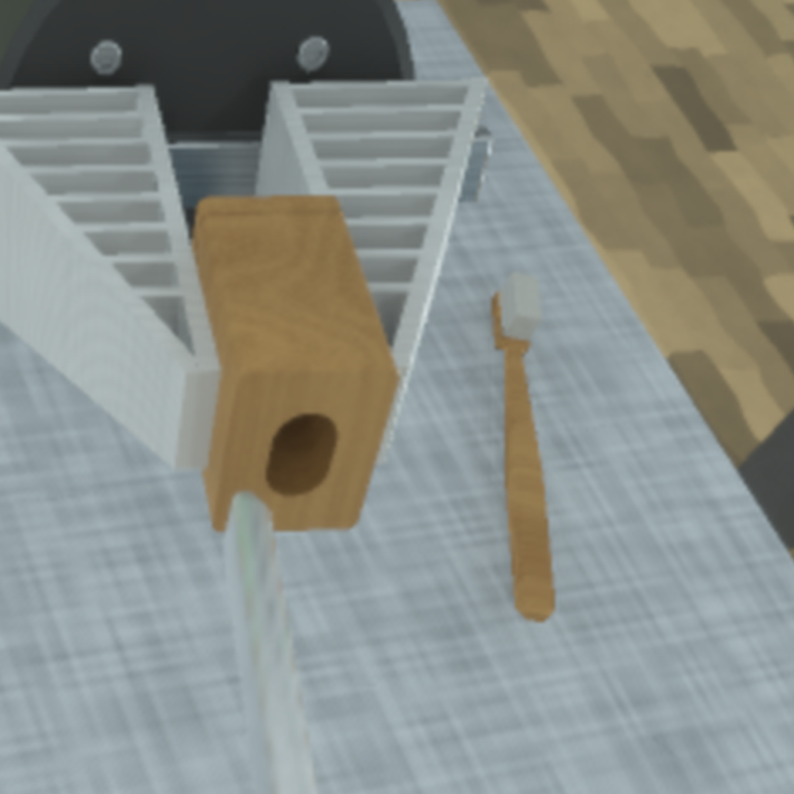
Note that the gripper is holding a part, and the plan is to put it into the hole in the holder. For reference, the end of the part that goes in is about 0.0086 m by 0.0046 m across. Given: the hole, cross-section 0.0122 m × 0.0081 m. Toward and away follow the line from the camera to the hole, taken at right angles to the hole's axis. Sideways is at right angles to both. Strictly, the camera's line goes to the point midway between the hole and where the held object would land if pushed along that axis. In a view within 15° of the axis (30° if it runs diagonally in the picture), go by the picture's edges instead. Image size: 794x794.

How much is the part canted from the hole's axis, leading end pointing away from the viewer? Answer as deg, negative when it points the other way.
1

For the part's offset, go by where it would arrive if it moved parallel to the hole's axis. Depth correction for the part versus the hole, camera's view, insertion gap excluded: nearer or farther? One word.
farther

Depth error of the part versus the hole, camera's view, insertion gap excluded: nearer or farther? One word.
nearer

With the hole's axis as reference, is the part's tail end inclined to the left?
Yes
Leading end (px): (242, 509)
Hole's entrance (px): (301, 455)
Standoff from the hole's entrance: 0.0185 m
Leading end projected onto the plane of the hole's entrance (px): (221, 411)
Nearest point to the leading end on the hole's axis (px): (326, 553)
